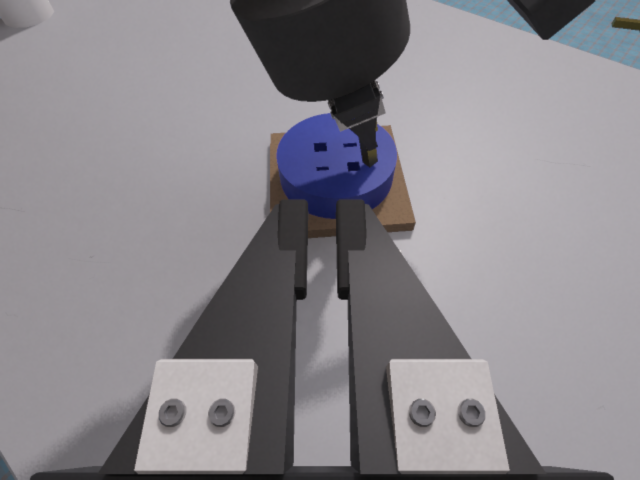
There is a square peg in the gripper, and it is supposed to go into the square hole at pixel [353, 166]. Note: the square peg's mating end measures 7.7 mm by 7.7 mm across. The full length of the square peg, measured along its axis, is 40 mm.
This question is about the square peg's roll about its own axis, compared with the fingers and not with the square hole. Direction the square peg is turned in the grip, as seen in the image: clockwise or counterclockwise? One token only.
counterclockwise
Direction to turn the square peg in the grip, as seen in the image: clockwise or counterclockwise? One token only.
clockwise
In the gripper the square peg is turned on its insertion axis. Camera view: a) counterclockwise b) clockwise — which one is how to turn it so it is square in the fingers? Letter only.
b
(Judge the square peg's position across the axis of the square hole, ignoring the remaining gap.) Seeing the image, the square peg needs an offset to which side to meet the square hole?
The left
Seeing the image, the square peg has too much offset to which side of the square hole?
The right
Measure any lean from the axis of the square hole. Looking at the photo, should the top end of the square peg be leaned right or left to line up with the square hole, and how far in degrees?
Right, 9.8°
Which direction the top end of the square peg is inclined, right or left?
It is inclined to the left.
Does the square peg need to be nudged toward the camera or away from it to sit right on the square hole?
Toward it
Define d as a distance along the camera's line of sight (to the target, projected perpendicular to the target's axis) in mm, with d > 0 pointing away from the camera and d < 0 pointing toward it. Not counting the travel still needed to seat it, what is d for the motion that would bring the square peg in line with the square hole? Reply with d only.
-2.7
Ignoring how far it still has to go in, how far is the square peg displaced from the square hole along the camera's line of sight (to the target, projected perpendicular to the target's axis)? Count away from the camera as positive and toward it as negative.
+2.7 mm
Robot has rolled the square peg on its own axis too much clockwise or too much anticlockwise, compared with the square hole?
anticlockwise
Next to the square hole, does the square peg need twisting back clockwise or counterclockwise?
clockwise
